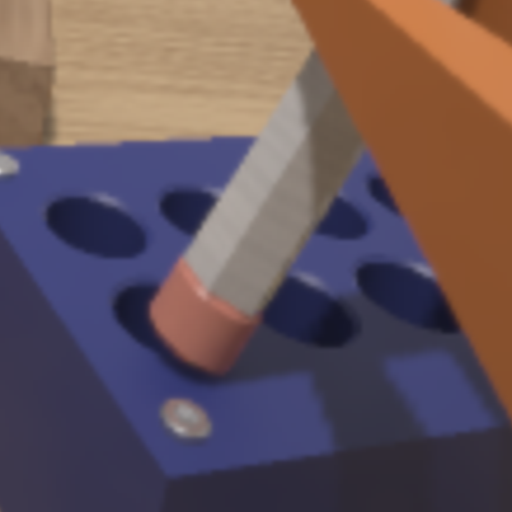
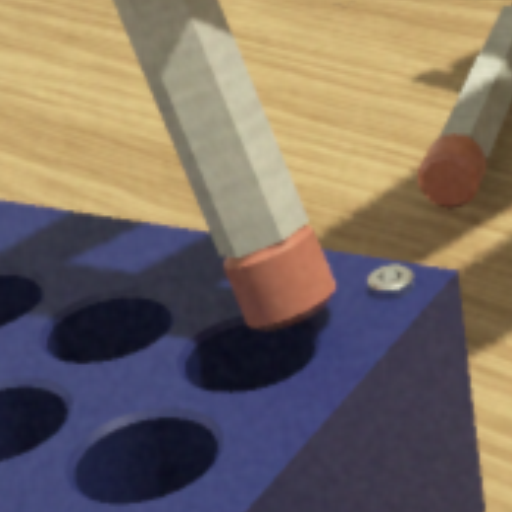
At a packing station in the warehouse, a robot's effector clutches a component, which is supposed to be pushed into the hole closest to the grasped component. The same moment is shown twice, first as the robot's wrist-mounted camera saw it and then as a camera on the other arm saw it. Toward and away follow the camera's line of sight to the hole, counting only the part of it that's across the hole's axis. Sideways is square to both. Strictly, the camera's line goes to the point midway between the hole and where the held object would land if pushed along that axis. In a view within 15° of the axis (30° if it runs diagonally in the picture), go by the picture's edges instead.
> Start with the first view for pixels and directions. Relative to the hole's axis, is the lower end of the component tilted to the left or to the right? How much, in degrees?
left, 18°

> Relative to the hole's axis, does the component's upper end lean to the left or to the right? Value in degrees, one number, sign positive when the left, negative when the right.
-18

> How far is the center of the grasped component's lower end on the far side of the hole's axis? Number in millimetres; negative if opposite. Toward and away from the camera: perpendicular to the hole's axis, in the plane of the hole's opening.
-6.0

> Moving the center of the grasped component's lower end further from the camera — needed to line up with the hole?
yes

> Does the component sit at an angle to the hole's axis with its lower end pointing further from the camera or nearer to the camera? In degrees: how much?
nearer, 10°

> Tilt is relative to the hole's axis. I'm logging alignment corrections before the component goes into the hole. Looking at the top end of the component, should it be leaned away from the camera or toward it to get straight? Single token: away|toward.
toward

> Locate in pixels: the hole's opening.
(171, 317)

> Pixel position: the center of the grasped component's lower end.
(185, 343)

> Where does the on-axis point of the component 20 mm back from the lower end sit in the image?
(275, 200)

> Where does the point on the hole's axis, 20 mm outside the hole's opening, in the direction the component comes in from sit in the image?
(202, 167)

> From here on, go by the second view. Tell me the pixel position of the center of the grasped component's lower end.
(295, 312)

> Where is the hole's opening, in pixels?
(248, 351)

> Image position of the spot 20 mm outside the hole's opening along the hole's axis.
(219, 179)

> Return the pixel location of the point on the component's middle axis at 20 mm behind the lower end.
(223, 140)

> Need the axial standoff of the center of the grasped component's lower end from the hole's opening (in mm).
1.6 mm

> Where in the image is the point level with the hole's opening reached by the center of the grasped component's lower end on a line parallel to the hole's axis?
(297, 325)

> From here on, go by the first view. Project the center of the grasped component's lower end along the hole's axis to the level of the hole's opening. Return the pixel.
(183, 354)

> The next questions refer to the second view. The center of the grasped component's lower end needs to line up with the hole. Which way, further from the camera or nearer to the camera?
nearer

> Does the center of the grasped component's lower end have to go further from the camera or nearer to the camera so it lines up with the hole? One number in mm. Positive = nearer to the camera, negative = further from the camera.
3.3
